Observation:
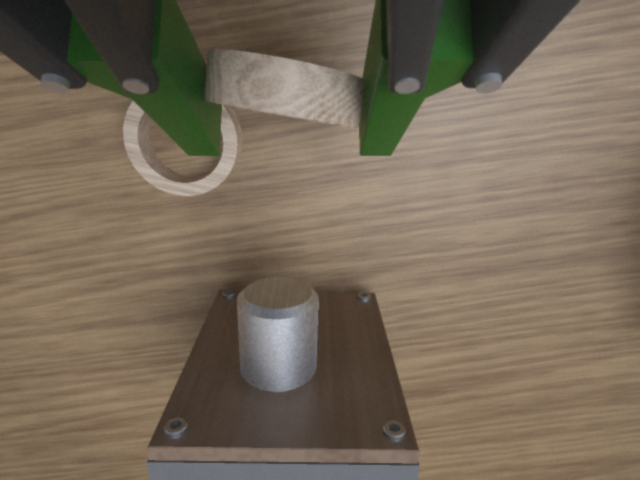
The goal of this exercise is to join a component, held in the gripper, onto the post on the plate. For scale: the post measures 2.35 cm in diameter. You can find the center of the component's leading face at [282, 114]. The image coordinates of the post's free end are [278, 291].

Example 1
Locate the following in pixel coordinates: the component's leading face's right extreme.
[357, 127]
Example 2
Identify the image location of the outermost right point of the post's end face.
[311, 291]
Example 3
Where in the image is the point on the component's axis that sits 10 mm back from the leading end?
[288, 74]
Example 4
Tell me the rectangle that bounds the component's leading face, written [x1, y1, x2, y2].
[204, 100, 358, 128]
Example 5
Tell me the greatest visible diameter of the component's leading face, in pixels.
157 px
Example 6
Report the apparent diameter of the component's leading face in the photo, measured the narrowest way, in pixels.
3 px
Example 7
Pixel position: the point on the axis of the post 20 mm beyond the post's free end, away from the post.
[277, 226]
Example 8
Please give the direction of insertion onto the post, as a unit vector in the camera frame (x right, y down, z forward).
[-0.03, 0.93, 0.36]
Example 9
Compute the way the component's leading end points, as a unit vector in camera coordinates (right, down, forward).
[-0.17, 0.94, 0.28]
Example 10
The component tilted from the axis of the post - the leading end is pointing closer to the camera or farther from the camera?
closer
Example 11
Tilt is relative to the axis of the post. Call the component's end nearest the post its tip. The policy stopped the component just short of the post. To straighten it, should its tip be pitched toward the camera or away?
Its tip should be pitched away from the camera.
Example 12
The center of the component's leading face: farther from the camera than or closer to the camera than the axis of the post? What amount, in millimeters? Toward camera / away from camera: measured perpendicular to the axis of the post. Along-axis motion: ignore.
farther, 6.9 mm
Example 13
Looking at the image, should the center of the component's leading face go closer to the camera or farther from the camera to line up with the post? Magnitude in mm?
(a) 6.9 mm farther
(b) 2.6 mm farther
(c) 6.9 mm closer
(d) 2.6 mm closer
c
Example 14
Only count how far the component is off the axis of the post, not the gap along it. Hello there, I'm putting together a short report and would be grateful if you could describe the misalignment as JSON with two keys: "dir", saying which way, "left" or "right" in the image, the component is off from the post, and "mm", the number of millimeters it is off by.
{"dir": "right", "mm": 1.5}
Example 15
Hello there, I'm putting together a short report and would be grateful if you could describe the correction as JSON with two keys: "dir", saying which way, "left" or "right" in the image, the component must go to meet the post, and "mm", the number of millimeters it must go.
{"dir": "left", "mm": 1.5}
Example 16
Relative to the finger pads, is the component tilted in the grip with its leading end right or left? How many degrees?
left, 10°
